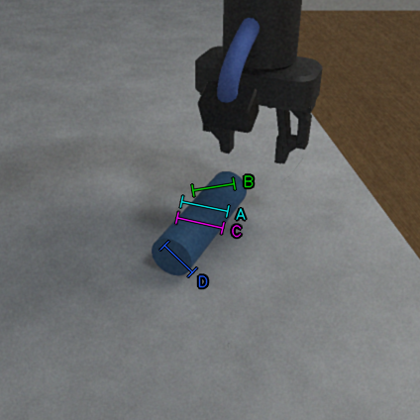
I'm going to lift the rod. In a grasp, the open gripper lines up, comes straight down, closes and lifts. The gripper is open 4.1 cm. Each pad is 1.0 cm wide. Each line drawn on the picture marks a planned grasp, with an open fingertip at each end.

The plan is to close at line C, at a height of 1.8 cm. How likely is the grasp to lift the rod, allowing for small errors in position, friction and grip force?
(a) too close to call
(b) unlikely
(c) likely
c
